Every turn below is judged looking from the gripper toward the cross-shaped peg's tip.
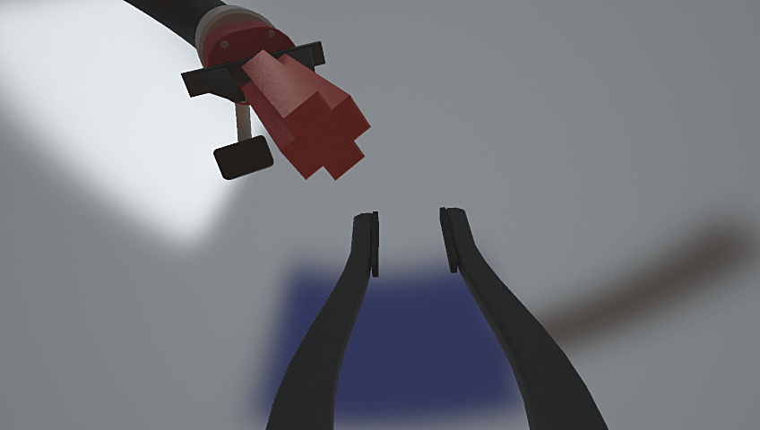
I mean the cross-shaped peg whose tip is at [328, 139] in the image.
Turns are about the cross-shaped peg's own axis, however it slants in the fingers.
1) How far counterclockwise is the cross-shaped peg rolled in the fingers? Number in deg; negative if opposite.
-23
